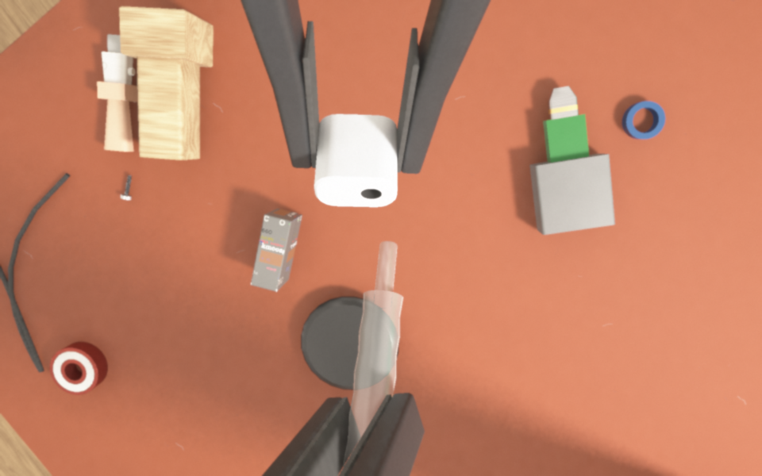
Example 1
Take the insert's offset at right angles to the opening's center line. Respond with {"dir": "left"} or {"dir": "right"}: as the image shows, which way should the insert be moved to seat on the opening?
{"dir": "left"}
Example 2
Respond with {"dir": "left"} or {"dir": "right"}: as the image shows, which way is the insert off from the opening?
{"dir": "right"}
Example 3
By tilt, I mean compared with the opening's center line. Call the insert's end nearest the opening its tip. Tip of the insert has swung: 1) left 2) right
2
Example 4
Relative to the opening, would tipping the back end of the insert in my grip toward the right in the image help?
Yes
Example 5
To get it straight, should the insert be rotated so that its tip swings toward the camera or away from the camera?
Away from the camera
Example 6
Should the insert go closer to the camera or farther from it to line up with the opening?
Closer
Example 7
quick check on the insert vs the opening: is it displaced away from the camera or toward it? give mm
away from the camera, 17.0 mm
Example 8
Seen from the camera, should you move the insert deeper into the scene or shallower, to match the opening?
Shallower
